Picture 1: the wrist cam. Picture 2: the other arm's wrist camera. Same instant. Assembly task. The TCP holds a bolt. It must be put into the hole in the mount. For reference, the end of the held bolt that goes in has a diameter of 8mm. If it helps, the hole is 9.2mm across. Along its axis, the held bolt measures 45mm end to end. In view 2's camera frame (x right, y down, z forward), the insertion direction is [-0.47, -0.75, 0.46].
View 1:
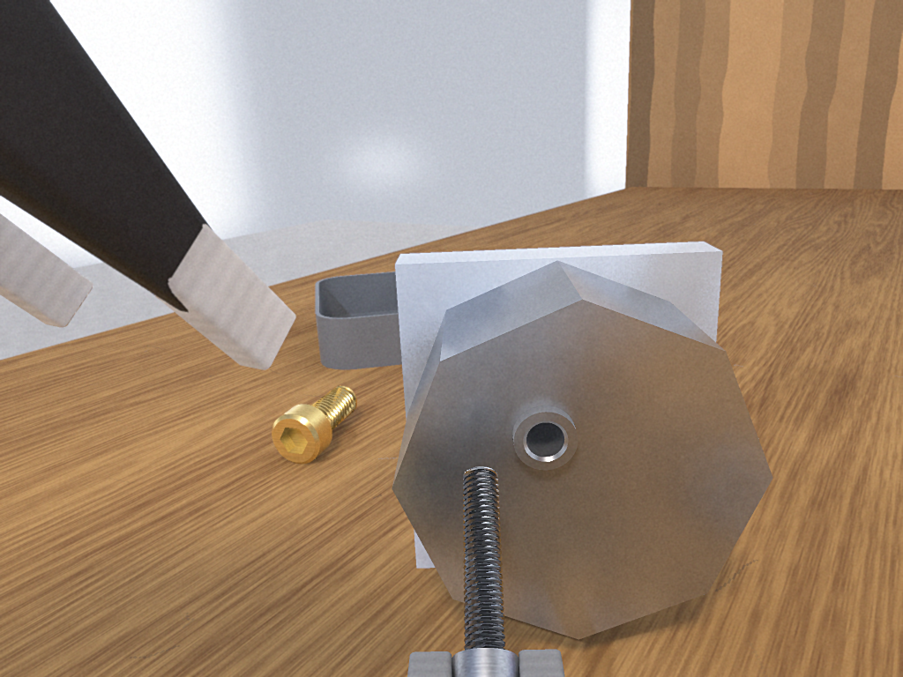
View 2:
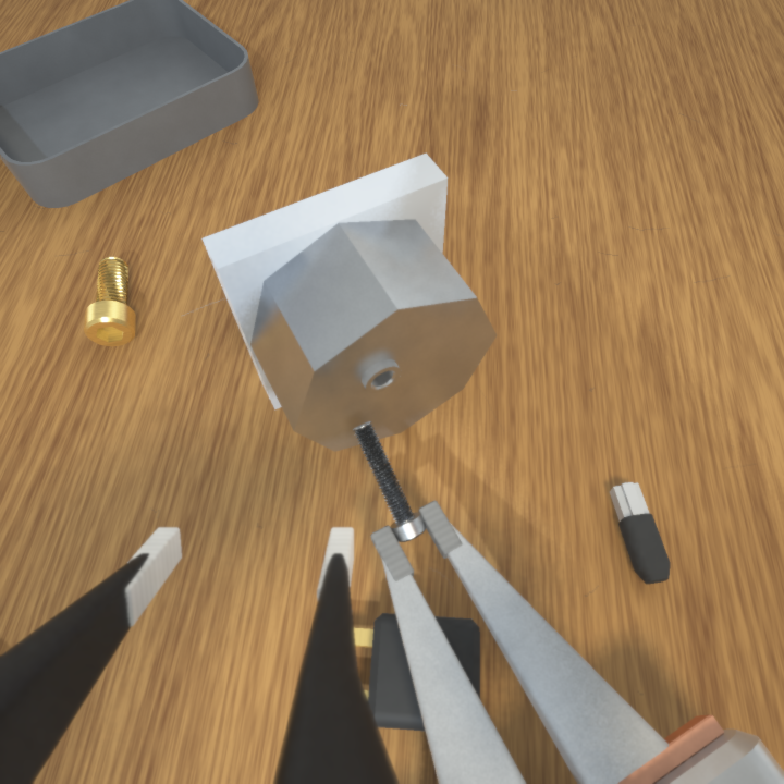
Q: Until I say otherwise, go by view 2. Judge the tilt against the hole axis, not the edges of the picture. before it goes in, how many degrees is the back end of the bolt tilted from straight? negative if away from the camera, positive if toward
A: -30°

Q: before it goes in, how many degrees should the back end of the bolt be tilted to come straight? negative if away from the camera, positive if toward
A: +30°

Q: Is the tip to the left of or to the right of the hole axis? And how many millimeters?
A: 16 mm left

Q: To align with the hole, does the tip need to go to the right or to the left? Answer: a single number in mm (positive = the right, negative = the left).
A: 16
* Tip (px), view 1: [480, 475]
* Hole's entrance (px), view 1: [545, 441]
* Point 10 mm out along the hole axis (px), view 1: [550, 460]
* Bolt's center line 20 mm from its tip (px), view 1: [482, 560]
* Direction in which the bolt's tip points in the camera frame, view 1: [0.01, -0.74, 0.67]
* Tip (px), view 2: [361, 425]
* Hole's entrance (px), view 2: [383, 380]
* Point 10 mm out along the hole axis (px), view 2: [395, 399]
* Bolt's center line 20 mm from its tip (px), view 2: [384, 474]
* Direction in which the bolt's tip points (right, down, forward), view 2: [-0.41, -0.91, -0.04]
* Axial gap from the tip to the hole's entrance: 13 mm
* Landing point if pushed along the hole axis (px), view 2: [346, 399]
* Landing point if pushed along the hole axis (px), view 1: [479, 449]
